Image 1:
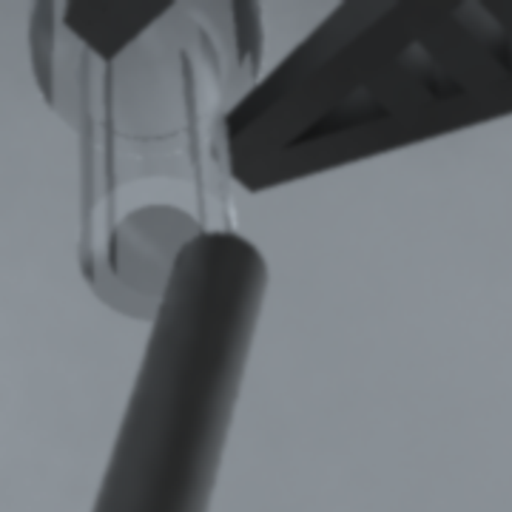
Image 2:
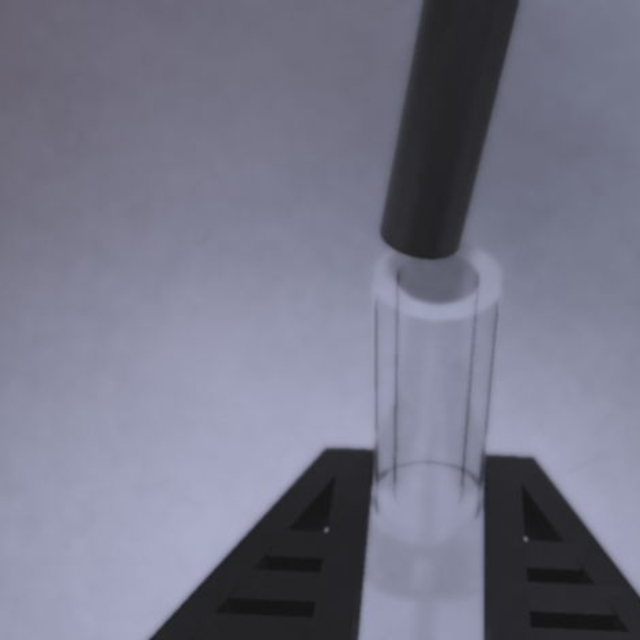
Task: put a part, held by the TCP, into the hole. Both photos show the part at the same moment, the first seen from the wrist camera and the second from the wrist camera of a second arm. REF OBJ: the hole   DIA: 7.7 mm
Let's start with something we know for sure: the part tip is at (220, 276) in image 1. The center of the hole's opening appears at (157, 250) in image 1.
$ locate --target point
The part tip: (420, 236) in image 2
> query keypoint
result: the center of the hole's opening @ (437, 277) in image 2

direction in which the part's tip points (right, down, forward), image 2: [-0.19, 0.76, 0.62]
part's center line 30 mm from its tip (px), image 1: (156, 491)
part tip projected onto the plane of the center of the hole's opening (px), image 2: (417, 308)
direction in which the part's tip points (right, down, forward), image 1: [0.18, -0.64, 0.75]

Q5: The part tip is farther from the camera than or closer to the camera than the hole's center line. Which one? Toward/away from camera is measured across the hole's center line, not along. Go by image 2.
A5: closer
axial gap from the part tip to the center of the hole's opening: 0.79 cm
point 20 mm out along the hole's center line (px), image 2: (447, 79)
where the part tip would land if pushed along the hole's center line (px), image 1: (215, 224)

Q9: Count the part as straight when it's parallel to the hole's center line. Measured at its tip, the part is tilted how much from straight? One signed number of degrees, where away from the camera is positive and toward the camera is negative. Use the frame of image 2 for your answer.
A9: -5.6°

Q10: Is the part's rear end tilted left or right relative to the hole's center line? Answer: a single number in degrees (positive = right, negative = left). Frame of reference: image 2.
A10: 9.0

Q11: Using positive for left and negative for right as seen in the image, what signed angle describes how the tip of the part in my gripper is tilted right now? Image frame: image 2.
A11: 9.0°
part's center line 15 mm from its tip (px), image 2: (456, 68)

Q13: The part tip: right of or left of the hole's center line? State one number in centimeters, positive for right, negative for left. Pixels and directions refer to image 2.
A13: -0.17
